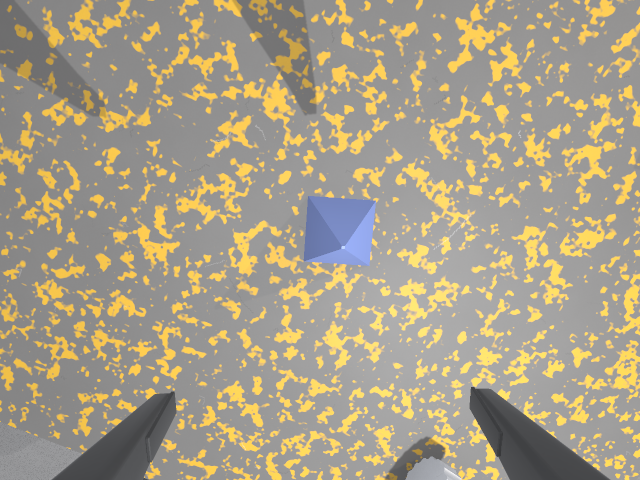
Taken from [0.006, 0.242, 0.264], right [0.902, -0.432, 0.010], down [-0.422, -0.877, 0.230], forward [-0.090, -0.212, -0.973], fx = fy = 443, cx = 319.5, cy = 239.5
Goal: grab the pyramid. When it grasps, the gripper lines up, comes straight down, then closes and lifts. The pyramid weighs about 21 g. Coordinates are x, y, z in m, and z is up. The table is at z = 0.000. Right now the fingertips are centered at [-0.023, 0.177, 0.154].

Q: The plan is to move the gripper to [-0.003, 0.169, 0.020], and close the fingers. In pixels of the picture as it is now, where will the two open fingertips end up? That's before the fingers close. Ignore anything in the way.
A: [284, 262] and [427, 260]

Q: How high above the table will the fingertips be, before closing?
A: 0.020 m

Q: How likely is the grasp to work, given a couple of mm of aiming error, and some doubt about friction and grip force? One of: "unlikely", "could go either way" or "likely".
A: unlikely

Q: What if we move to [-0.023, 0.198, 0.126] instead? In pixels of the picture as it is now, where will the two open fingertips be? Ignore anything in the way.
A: [168, 300] and [418, 297]

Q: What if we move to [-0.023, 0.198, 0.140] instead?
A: [154, 316] and [428, 312]
